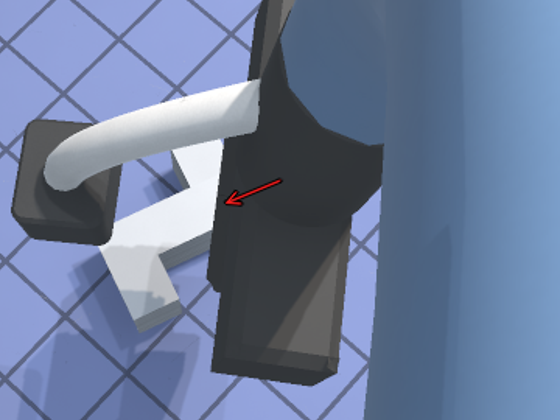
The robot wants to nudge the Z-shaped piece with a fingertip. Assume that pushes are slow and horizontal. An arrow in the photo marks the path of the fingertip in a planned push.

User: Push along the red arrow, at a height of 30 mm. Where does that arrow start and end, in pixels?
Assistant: From (279, 180) to (226, 202)

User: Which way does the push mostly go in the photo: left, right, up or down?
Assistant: left

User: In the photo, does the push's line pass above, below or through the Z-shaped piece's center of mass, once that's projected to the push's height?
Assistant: Through it

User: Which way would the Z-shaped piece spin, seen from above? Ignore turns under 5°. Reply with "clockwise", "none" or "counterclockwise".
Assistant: none
